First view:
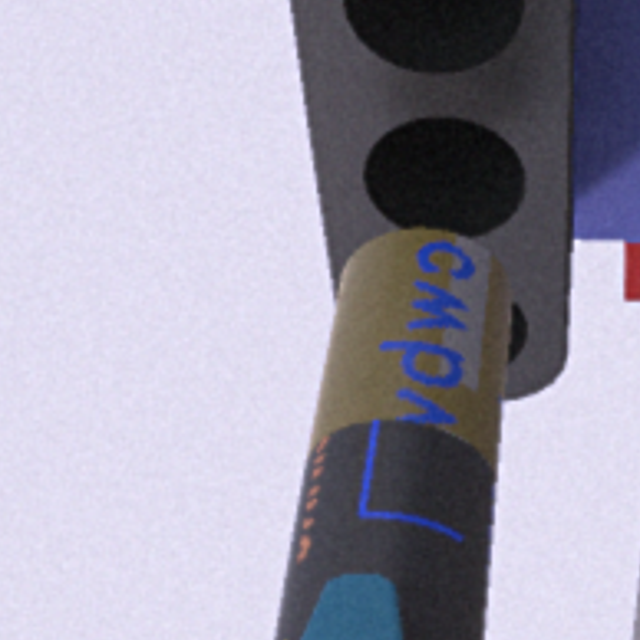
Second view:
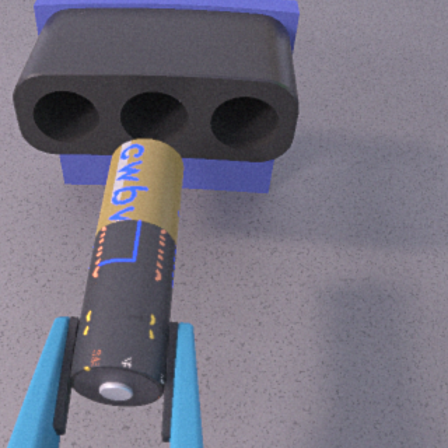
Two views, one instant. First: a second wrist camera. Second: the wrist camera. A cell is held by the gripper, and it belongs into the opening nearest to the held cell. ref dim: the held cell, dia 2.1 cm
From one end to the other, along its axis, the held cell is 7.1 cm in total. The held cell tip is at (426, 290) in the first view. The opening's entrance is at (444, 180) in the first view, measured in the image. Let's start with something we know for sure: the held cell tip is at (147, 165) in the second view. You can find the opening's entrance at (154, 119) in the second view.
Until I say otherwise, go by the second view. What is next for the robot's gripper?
It's lined up and straight, so slide it straight in.
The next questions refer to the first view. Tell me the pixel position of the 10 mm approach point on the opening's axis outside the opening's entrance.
(437, 228)
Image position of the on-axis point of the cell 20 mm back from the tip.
(409, 411)
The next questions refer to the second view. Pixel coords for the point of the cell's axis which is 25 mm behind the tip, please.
(137, 231)
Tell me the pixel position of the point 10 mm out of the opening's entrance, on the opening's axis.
(151, 139)
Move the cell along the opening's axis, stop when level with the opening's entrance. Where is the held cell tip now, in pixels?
(154, 118)
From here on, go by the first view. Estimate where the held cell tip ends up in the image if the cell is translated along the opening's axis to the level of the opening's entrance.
(443, 180)
